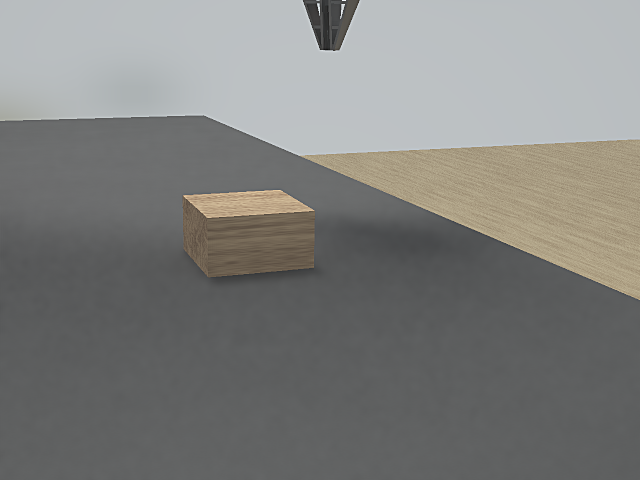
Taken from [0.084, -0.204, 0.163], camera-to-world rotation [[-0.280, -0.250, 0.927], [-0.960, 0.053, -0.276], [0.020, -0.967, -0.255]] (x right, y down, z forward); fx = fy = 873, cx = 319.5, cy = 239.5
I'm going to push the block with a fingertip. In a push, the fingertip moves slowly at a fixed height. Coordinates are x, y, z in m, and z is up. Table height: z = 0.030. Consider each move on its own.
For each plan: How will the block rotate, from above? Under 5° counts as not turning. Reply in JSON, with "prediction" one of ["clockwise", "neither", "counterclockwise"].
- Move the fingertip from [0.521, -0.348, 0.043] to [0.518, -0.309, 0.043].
{"prediction": "clockwise"}
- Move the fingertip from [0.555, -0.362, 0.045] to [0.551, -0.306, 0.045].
{"prediction": "counterclockwise"}
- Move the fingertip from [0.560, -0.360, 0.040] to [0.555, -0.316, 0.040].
{"prediction": "counterclockwise"}
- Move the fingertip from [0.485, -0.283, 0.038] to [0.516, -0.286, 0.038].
{"prediction": "clockwise"}
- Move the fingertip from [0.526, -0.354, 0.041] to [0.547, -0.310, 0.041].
{"prediction": "counterclockwise"}
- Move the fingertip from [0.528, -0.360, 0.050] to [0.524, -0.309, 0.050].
{"prediction": "clockwise"}
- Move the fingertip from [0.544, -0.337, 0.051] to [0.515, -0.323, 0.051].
{"prediction": "clockwise"}
